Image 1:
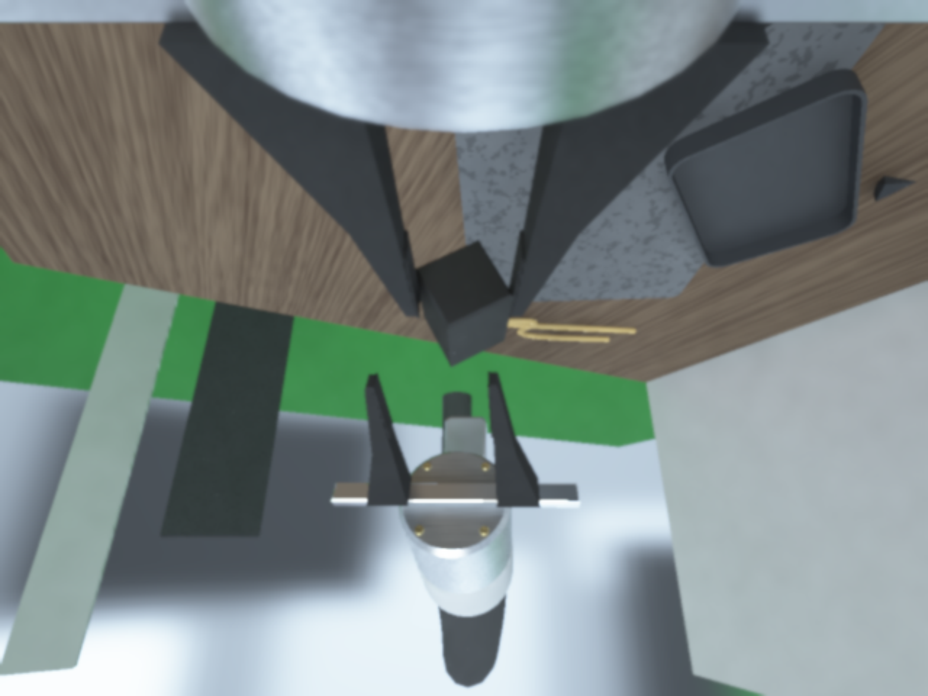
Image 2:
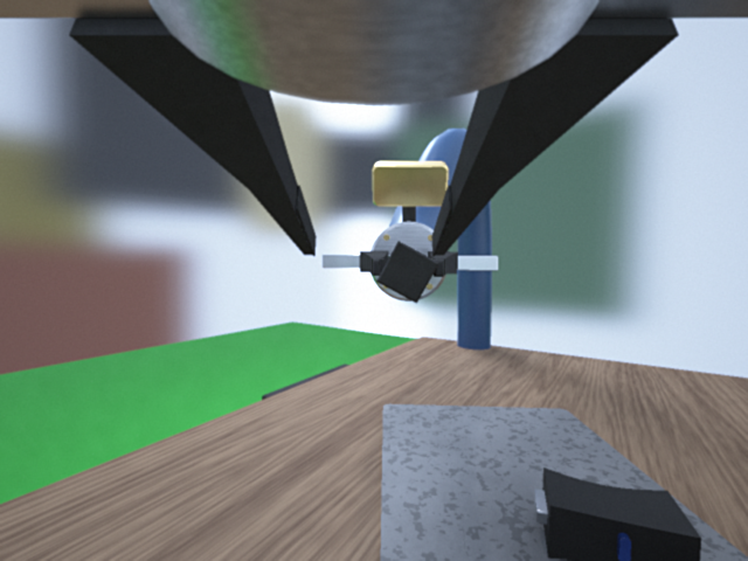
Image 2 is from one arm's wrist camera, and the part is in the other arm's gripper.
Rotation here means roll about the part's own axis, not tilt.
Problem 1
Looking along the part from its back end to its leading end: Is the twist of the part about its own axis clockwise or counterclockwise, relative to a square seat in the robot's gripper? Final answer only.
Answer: Counterclockwise
